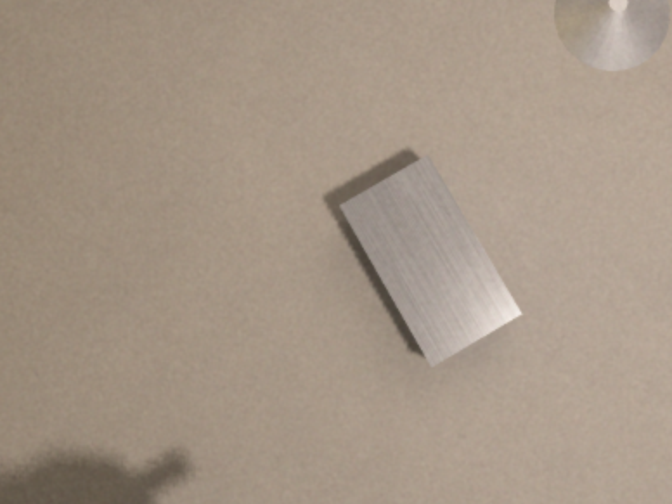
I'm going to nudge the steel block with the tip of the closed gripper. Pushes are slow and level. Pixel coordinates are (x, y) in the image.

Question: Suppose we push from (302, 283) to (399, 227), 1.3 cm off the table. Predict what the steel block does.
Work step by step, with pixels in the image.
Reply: In the image, it goes mostly right.
The center of mass is at (431, 260).
The push's line passes above the center of mass.
Pushing right, above the center of mass, turns it clockwise.
Answer: It slides, and turns clockwise by about 35° (seen from above).
